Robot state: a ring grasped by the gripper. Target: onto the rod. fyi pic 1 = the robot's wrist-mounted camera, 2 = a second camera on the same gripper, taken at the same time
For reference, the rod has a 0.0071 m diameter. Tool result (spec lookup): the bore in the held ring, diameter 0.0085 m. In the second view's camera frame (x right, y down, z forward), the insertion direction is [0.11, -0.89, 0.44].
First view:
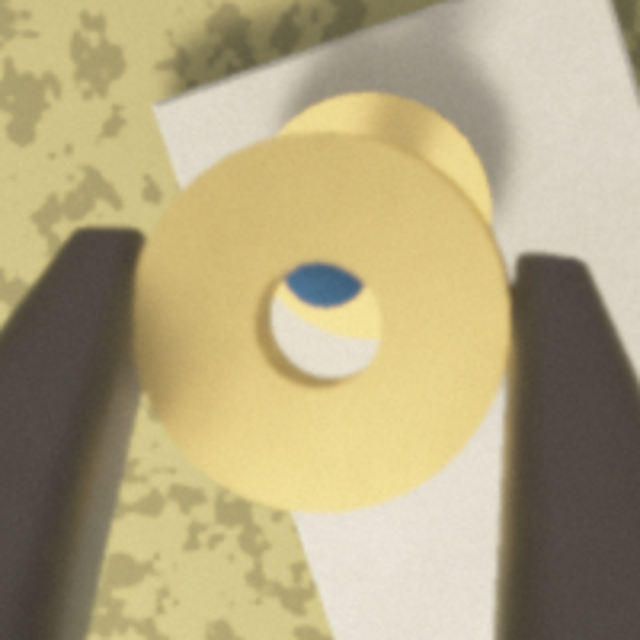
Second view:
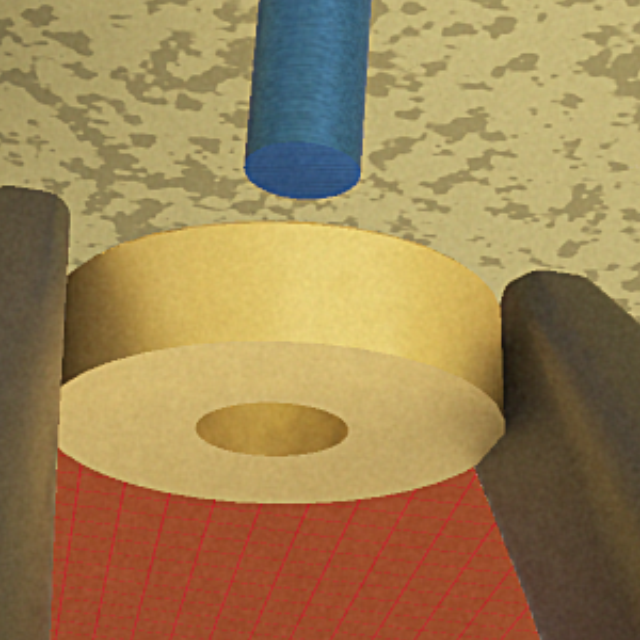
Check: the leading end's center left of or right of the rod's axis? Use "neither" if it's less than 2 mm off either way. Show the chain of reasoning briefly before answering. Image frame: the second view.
Leading end at (273,316), rod at (302,171)
Gap along the axis ≈ 11.2 mm
Pushed straight on, it lands at (287,146)
Its miss has a component of 17.0 px left
Scale that way ≈ 16.81 px/mm
Offset = 17.0 / 16.81 = 1.0 mm
Final answer: neither

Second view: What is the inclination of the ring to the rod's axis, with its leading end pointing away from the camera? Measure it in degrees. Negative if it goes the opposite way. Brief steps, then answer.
Leading end at (273,316)
10 mm back along its center line: (271,483)
If it were straight, that would be at (260,481)
The difference has a component of 1.9 px farther from the camera
At about 6.53 px/mm, that's 1.9 / 6.53 = 0.3 mm
Its back end leans asin(0.3 / 10) = 2° that way, so its leading end points closer to the camera
Final answer: -2

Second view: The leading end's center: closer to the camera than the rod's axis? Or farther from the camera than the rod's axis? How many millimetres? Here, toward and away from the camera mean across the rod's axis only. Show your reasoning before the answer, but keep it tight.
Leading end at (273,316), rod at (302,171)
Gap along the axis ≈ 11.2 mm
Pushed straight on, it lands at (287,146)
Its miss has a component of 24.0 px closer to the camera
Scale that way ≈ 8.28 px/mm
Offset = 24.0 / 8.28 = 2.9 mm
Final answer: closer, 2.9 mm

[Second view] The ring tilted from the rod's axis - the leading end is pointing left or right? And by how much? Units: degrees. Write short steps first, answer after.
Leading end at (273,316)
10 mm back along its center line: (271,483)
If it were straight, that would be at (260,481)
The difference has a component of 11.1 px right
At about 18.31 px/mm, that's 11.1 / 18.31 = 0.6 mm
Its back end leans asin(0.6 / 10) = 3° that way, so its leading end points left
Final answer: left, 3°
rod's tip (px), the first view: (325,263)
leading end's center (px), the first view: (331,316)
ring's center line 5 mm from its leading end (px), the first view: (321,322)
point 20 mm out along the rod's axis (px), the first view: (300,289)
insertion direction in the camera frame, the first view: [0.08, -0.18, 0.98]
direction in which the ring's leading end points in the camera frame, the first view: [0.15, -0.16, 0.98]
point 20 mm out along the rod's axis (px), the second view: (278,481)
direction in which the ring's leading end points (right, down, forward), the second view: [0.05, -0.91, 0.41]
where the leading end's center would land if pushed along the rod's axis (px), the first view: (343,299)
